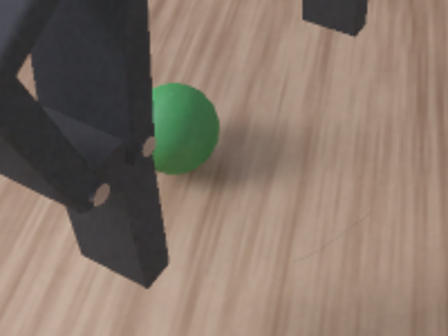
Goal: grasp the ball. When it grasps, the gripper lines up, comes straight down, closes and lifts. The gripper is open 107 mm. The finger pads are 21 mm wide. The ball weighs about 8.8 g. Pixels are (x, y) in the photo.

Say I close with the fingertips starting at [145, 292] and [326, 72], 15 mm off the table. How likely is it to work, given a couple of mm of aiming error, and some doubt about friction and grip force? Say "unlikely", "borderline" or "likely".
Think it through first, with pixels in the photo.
Way in: clear.
Between the pads: nothing. They close 5 mm to the side of it.
Answer: unlikely
